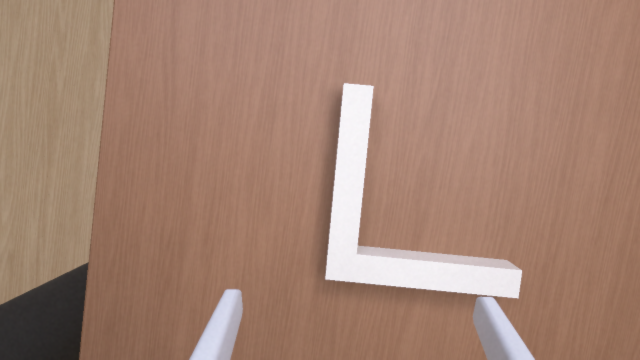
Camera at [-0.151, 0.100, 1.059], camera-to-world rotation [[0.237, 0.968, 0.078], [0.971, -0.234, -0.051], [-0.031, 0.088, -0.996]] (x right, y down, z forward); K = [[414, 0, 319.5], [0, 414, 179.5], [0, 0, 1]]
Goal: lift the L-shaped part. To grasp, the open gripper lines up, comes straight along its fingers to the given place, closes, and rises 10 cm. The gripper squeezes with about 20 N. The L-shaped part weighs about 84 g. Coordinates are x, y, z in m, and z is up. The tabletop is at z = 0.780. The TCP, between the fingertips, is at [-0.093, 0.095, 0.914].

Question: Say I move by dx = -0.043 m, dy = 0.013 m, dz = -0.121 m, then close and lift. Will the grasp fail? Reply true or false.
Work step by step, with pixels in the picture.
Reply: Open fingertips: [285, 161] and [416, 164]
Their height above the table: 0.014 m
Way in: clear.
The fingers overlap it by 0.012 m from their tips.
Width at the pads: 0.018 m
Once gripped, the pads press on it head-on.
Weight: about 84 g
Center of mass: [387, 223]
The pads can hold that.
Answer: false

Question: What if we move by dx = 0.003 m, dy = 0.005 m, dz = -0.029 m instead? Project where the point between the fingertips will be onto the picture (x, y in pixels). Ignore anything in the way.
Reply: [367, 282]

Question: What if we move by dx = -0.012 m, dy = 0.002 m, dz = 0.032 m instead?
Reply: [362, 304]
